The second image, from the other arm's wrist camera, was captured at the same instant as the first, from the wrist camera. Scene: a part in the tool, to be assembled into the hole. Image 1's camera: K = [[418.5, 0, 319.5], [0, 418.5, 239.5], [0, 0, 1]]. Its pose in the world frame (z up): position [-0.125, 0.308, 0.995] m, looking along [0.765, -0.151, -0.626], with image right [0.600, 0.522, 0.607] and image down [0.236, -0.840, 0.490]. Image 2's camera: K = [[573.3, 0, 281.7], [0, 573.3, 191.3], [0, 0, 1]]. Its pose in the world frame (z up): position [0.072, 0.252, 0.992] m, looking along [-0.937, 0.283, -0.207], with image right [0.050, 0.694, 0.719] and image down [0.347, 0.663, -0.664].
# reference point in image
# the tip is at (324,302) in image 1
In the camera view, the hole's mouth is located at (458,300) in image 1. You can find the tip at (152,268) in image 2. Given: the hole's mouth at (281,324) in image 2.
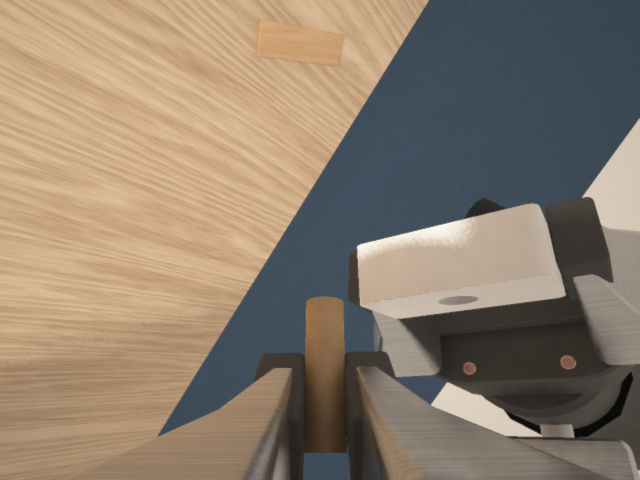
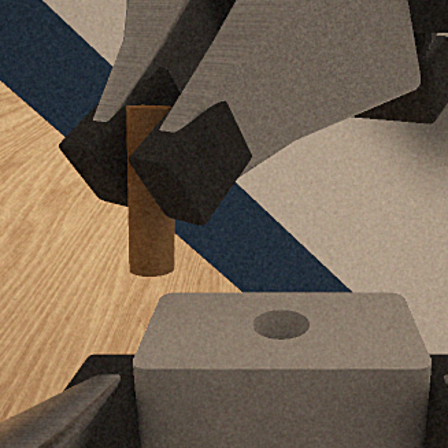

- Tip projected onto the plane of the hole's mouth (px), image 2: (152,271)
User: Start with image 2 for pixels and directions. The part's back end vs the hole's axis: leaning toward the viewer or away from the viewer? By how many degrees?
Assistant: 4.7 degrees away
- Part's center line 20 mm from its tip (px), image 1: (325,384)
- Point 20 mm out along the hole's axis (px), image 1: (469,380)
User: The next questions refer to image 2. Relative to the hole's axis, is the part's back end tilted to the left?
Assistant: No
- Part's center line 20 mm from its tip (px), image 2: (151,177)
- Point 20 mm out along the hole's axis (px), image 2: (281,218)
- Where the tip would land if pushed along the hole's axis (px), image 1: (324,300)
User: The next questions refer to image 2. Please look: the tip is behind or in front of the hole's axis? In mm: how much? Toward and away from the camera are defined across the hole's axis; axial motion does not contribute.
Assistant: 25 mm behind
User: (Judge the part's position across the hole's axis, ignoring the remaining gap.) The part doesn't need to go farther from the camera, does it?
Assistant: No, it doesn't.
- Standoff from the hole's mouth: 1 mm
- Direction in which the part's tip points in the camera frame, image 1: [0.00, -0.89, 0.46]
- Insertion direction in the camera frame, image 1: [-0.02, -0.93, 0.37]
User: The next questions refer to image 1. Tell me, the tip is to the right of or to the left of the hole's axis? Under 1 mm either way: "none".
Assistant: Left
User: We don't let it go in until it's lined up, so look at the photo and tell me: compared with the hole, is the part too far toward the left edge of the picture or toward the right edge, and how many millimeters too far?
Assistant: Toward the left edge, 34 mm
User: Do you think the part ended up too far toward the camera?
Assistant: Yes
